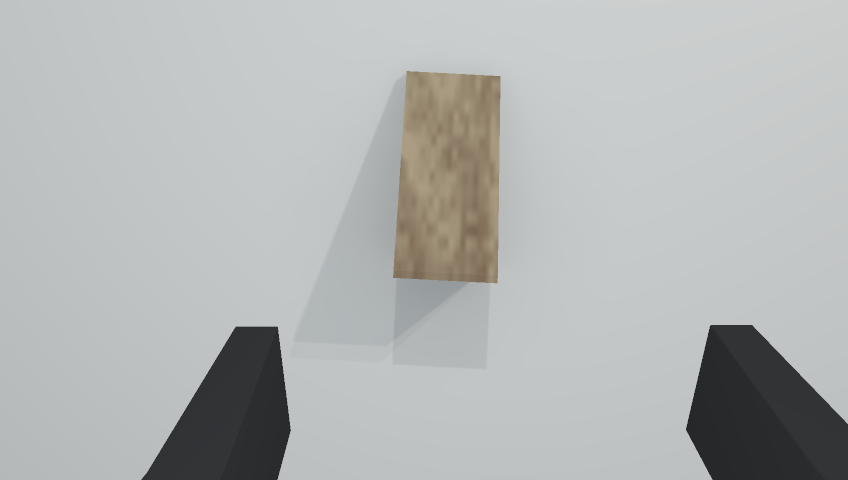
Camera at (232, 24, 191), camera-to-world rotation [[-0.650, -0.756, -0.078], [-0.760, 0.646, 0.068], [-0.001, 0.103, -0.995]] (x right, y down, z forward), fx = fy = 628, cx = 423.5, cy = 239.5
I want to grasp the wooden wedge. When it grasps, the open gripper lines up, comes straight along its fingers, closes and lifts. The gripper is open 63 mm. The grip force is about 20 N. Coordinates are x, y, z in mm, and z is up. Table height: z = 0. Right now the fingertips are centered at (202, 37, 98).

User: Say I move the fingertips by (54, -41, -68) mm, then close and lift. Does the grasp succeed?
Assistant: No.

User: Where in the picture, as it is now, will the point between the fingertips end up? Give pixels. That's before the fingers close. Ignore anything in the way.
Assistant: (451, 28)

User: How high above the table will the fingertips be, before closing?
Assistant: 30 mm
